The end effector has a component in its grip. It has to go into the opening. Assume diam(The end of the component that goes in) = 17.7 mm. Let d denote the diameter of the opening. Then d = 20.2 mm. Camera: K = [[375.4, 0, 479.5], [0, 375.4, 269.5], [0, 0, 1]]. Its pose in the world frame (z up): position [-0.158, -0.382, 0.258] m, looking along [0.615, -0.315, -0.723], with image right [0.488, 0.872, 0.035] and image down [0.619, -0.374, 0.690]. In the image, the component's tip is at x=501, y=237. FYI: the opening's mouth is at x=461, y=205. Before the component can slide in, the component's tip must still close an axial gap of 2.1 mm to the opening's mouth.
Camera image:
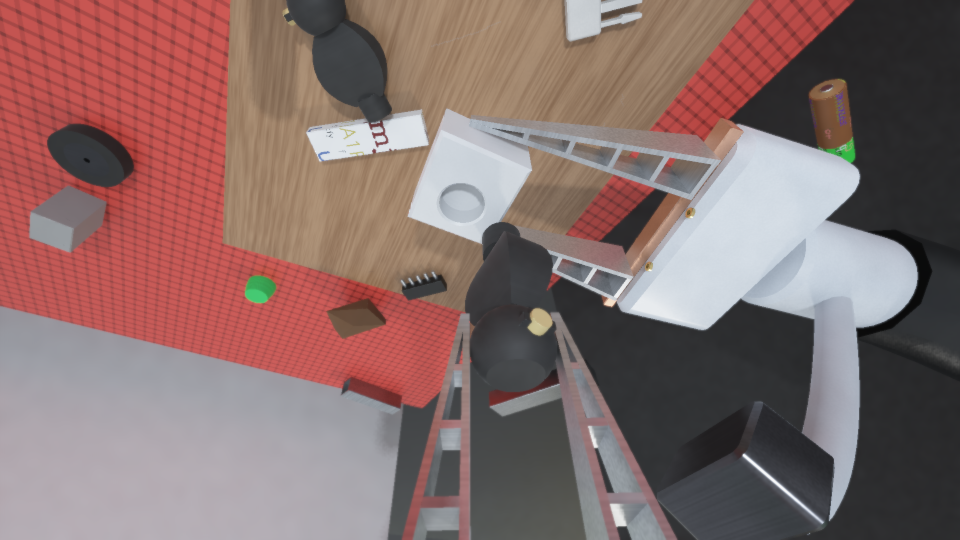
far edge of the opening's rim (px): x=462, y=224
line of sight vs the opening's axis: 33°
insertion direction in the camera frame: [0.02, -0.67, 0.74]
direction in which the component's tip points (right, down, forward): [-0.02, -0.66, 0.75]
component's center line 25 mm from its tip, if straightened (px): x=502, y=273
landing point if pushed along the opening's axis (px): x=501, y=234

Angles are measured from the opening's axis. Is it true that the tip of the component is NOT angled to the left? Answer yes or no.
no

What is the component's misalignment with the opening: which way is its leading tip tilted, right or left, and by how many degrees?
Left, 2 degrees

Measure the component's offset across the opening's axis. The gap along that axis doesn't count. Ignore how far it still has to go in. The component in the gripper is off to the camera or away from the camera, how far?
Away from the camera, 15 mm.

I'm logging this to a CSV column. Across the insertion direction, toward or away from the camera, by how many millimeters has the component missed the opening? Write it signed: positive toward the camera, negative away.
-15

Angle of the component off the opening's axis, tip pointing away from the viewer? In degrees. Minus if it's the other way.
1

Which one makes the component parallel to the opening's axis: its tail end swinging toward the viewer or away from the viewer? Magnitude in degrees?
1° away

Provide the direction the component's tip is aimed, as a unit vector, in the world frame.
[0.04, -0.01, -1.00]

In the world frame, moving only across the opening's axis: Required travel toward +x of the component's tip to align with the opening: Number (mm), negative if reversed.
-22

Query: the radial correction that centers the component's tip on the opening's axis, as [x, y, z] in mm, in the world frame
[-22.2, -7.9, -1.4]

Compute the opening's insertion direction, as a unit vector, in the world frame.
[0.05, 0.04, -1.00]
